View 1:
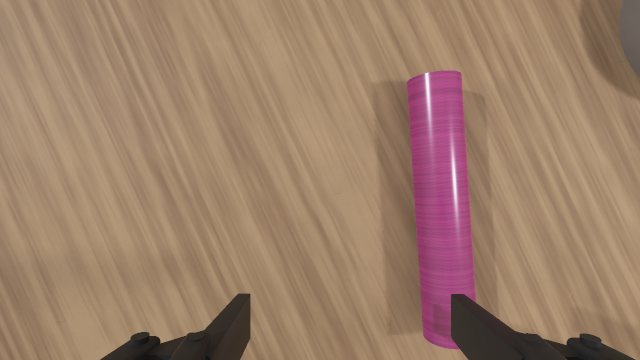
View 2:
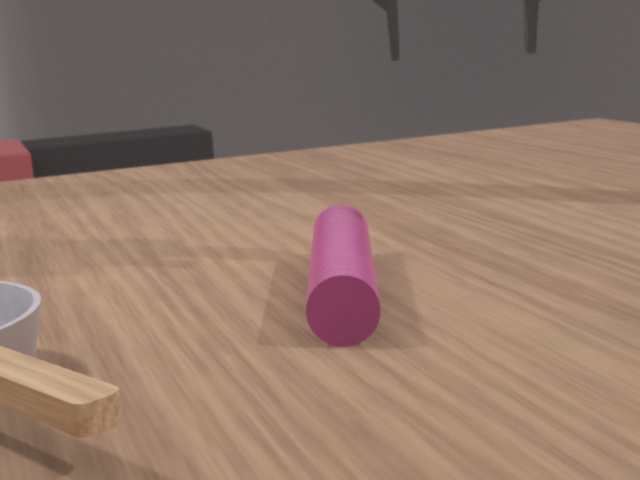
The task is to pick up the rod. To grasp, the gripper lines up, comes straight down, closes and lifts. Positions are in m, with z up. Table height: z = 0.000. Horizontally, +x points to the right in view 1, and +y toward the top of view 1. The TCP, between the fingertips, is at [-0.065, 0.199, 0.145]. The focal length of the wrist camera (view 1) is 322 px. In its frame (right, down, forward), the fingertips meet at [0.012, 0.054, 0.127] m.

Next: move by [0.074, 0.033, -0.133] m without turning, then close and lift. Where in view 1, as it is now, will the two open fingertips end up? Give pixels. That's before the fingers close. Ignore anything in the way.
[379, 204] and [478, 204]

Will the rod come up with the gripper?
Yes.

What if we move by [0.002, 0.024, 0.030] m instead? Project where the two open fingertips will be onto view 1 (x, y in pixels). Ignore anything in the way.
[232, 279] and [496, 279]
